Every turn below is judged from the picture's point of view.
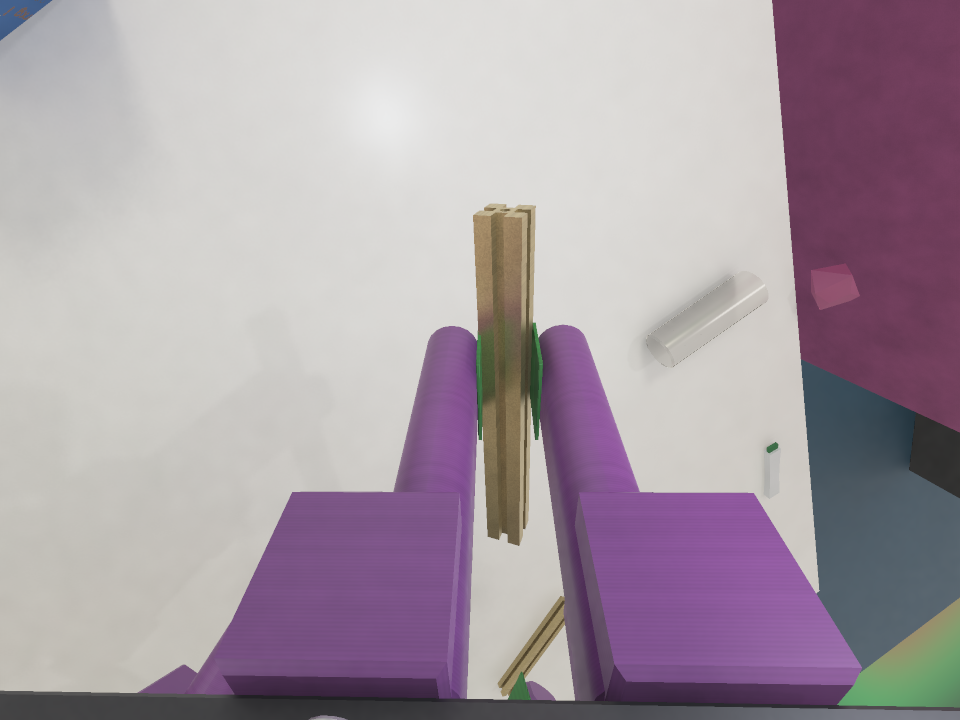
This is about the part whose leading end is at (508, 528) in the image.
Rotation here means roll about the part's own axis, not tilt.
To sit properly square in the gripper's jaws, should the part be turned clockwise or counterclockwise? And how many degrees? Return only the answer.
Counterclockwise, 20°
